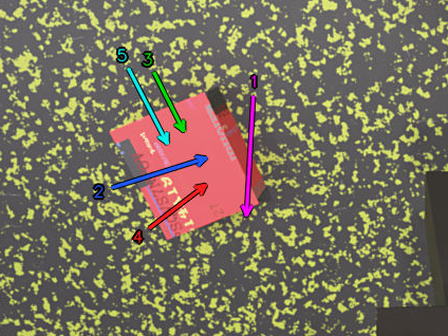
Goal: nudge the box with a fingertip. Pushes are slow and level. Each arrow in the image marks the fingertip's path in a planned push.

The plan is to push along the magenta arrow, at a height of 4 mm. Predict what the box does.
It slides, and turns clockwise by about 25° (seen from above).
